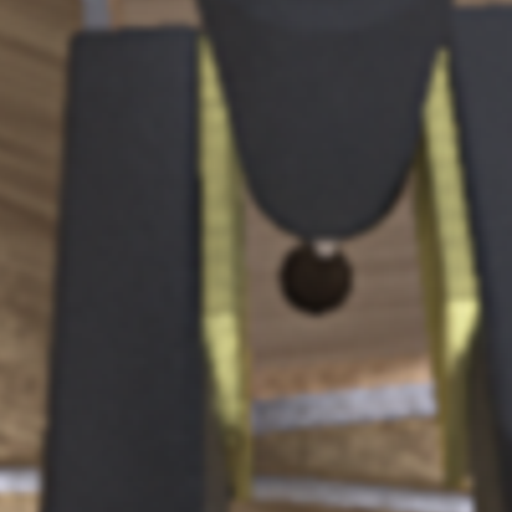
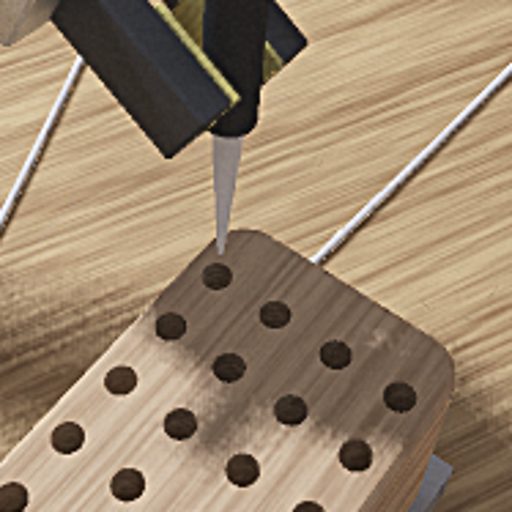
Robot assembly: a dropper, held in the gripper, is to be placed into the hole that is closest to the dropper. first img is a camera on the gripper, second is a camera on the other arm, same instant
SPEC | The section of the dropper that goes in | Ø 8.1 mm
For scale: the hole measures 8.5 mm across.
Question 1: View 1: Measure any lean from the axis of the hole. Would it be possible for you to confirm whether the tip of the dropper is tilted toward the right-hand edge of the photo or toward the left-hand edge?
It is tilted toward the right-hand edge.
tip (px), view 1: (326, 246)
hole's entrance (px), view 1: (316, 277)
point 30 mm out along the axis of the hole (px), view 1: (343, 240)
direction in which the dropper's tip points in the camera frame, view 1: [0.03, 0.23, 0.97]
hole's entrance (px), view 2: (217, 276)
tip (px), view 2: (220, 252)
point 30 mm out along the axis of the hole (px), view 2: (213, 211)
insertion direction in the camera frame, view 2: [0.00, 0.58, 0.81]
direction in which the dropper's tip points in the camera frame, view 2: [-0.06, 0.63, 0.77]
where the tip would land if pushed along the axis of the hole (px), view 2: (221, 279)
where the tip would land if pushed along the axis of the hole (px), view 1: (315, 262)
